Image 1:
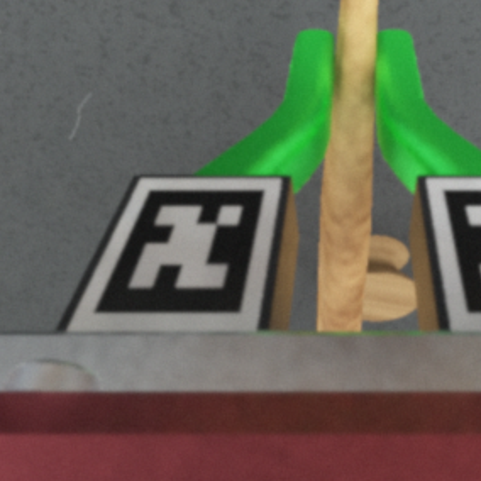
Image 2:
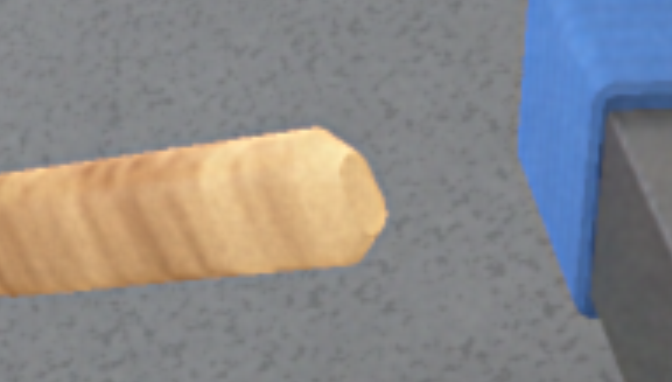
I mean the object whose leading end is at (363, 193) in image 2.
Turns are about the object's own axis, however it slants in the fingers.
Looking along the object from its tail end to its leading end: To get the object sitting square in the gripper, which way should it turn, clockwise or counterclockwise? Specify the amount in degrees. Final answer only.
Clockwise, 11°
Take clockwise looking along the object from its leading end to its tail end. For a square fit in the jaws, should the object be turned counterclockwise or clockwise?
Counterclockwise
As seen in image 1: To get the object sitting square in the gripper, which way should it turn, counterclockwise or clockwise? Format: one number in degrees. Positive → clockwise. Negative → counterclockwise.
11
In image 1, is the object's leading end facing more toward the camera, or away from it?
Away
